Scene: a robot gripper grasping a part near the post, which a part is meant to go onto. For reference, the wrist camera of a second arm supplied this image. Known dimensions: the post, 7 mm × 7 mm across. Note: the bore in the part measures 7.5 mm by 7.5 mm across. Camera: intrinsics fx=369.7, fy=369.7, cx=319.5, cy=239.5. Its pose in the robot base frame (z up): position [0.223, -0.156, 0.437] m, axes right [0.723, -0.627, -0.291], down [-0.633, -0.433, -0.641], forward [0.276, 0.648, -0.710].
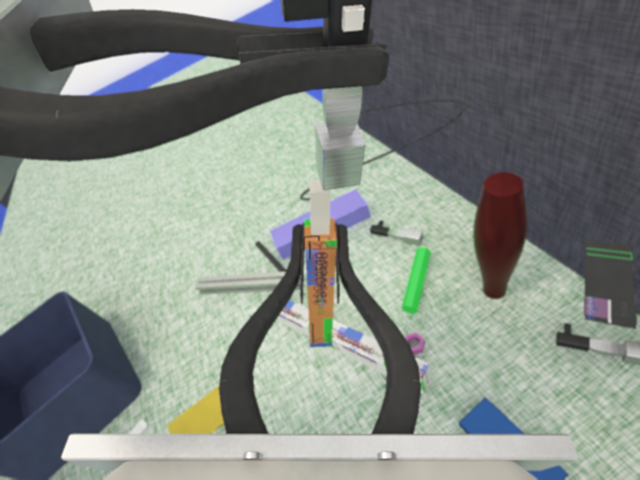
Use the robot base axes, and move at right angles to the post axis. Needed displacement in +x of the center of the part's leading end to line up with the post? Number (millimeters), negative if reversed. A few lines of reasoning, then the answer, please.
Move right ≈ -6.0 mm, along [0.71, -0.65, -0.29]
Move away from the camera ≈ 2.1 mm, along [0.67, 0.74, -0.02]
x: -6.0 × 0.71 + 2.1 × 0.67 = -2.9 mm
Final answer: -2.9

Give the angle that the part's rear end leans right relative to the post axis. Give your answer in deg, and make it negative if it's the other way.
0

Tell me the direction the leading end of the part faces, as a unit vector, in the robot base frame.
[-0.16, 0.26, -0.95]

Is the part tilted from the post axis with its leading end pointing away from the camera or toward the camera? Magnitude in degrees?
away, 6 deg

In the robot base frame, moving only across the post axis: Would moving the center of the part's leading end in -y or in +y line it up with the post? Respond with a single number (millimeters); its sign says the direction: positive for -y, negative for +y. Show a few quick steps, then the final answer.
Move right ≈ -6.0 mm, along [0.71, -0.65, -0.29]
Move away from the camera ≈ 2.1 mm, along [0.67, 0.74, -0.02]
y: -6.0 × -0.65 + 2.1 × 0.74 = 5.5 mm
Final answer: -5.5

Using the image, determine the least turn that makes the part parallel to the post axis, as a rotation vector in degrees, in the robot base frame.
[-5, 4, 2]

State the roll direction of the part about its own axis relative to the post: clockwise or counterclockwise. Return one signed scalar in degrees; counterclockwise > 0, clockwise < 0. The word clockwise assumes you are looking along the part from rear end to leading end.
9

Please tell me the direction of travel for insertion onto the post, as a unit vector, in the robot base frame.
[-0.22, 0.18, -0.96]

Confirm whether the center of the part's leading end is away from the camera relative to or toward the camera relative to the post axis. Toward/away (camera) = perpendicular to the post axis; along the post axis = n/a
toward

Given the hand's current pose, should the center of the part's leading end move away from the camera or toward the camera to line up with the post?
away
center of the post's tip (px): (319, 186)
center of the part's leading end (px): (337, 175)
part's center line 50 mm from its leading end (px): (346, 8)
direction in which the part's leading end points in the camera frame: [0.00, 0.59, 0.80]
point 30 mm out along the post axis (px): (319, 104)
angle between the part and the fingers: 88 deg
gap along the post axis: 6.4 mm
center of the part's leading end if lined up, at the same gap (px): (319, 171)
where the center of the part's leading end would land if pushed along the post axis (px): (337, 190)
